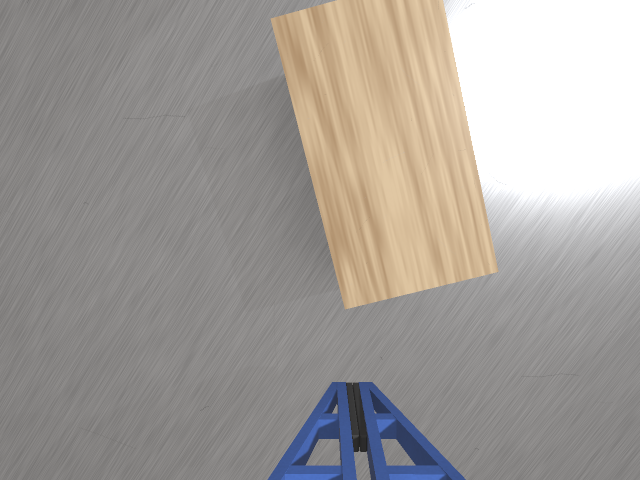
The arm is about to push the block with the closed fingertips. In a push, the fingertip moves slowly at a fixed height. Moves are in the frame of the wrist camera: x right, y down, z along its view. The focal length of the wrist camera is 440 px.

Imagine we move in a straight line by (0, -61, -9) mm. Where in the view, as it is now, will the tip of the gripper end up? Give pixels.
(353, 223)

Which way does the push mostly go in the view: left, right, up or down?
up

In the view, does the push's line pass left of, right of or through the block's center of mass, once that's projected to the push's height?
Left of it

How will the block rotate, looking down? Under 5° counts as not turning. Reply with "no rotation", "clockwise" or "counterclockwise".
clockwise

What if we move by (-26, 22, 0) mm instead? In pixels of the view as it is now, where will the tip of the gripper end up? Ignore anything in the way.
(283, 447)

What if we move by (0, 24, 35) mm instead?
(346, 416)

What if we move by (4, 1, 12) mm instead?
(360, 381)

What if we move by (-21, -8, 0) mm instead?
(294, 367)

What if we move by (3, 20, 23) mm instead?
(354, 417)

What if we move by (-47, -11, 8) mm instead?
(228, 352)

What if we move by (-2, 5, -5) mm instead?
(347, 407)
